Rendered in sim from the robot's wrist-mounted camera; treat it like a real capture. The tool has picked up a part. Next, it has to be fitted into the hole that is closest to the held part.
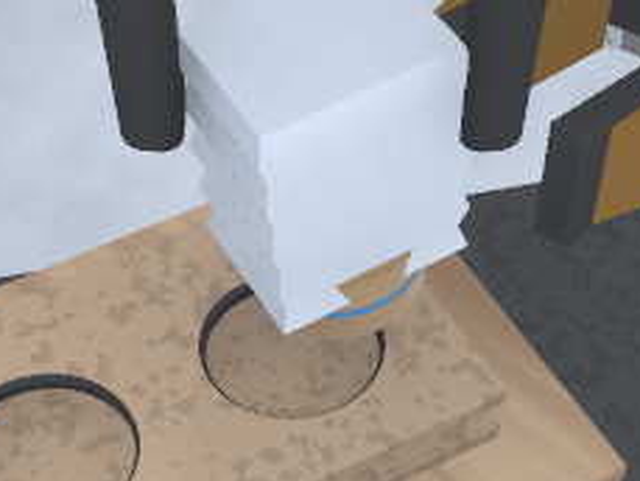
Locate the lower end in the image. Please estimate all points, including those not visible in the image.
[339, 276]
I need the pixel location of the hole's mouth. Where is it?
[292, 343]
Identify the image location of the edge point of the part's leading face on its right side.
[419, 271]
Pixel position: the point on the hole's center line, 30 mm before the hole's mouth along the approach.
[285, 158]
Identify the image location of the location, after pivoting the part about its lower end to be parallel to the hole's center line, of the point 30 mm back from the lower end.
[342, 78]
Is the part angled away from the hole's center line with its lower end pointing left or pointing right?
Right
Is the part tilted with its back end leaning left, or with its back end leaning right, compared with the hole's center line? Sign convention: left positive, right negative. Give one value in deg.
5
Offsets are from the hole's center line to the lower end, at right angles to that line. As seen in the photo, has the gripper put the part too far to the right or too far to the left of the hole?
It has put it too far to the right.
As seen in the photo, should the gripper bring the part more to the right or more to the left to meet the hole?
It should bring it more to the left.
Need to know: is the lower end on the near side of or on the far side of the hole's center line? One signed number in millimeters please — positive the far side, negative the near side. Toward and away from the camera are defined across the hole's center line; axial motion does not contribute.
8.3
